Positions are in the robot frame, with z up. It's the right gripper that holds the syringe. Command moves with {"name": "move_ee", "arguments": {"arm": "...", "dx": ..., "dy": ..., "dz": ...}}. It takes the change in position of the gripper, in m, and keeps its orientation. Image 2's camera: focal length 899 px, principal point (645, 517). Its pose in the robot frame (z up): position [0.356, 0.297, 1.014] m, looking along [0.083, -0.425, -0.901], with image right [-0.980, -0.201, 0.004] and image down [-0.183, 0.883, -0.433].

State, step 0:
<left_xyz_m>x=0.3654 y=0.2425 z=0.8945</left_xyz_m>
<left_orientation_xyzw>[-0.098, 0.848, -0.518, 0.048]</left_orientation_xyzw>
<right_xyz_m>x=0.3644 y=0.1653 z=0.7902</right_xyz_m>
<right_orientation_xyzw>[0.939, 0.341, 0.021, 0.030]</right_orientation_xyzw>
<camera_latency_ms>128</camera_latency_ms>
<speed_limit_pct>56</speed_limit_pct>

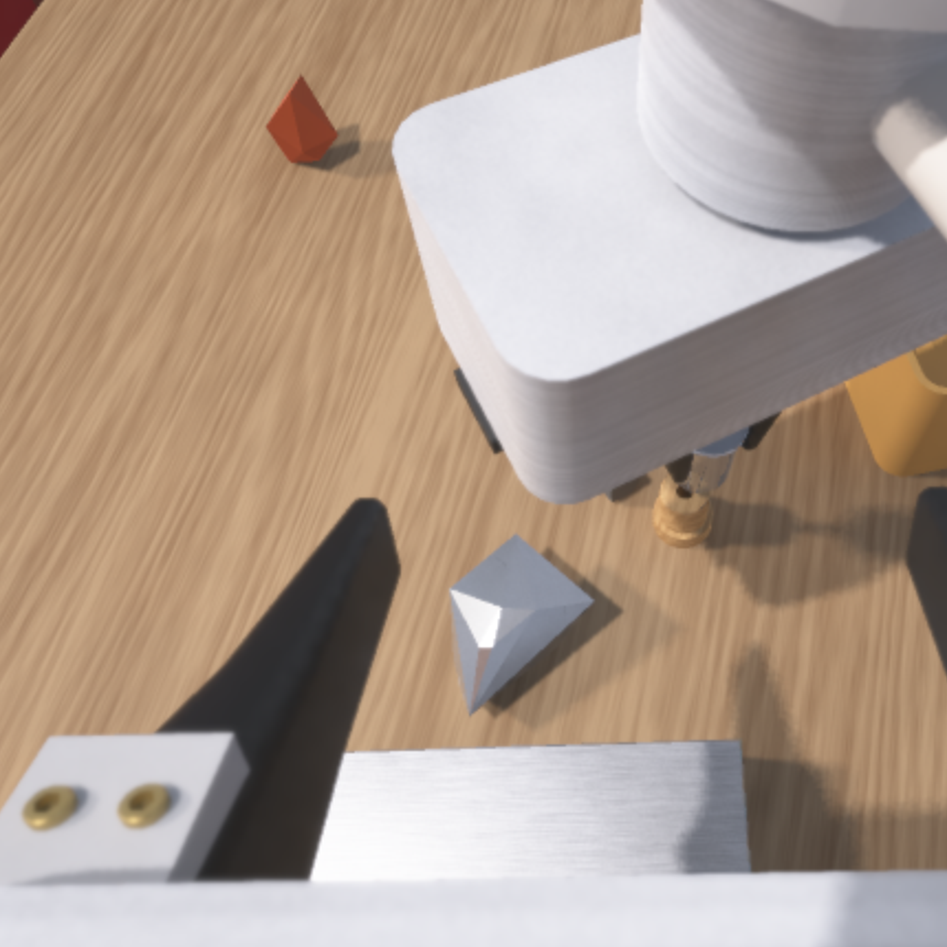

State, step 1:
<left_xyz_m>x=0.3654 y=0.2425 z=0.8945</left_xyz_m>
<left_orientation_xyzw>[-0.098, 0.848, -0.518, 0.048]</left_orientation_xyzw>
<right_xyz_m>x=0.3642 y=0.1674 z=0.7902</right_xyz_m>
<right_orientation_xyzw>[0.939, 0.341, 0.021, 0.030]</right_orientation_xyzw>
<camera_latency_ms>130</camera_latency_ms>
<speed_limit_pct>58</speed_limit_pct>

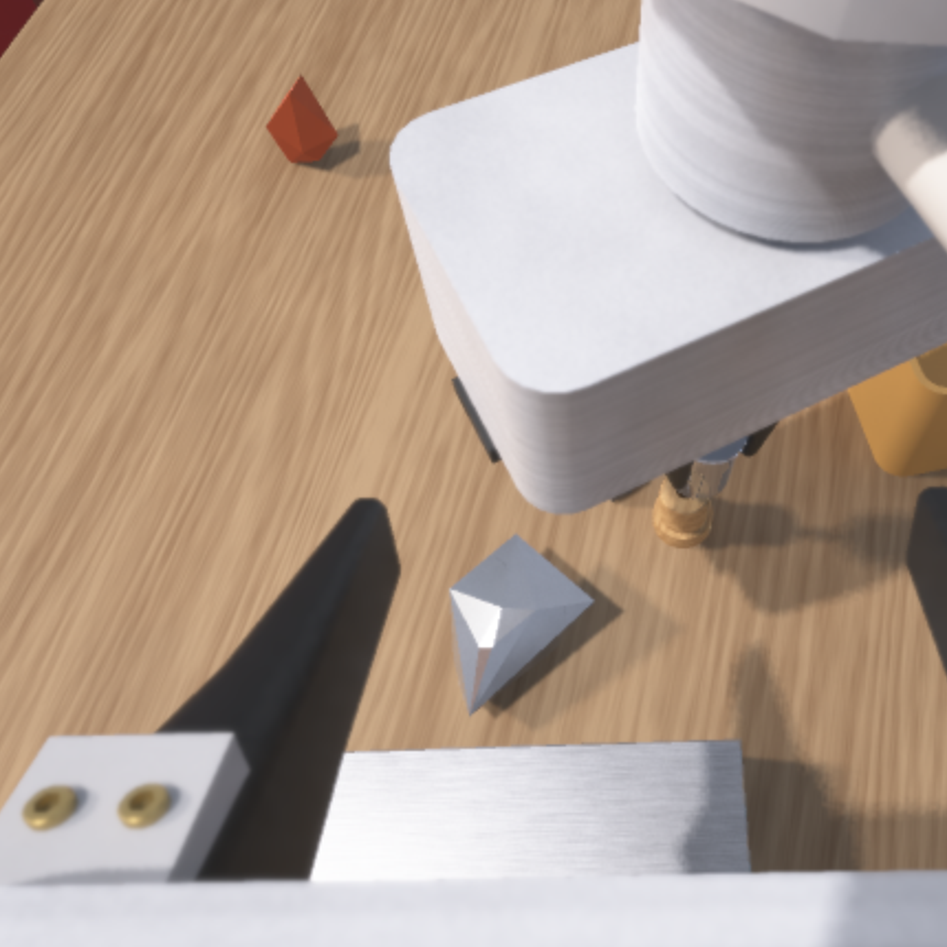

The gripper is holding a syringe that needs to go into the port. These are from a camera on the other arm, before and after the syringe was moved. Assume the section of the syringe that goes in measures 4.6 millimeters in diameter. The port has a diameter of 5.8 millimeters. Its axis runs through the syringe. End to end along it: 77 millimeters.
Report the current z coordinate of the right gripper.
0.7902 m
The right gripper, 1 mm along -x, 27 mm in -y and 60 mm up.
{"name": "move_ee", "arguments": {"arm": "right", "dx": -0.0010, "dy": -0.0270, "dz": 0.0600}}
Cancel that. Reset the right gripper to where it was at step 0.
{"name": "move_ee", "arguments": {"arm": "right", "dx": 0.0002, "dy": -0.0021, "dz": 0.0000}}
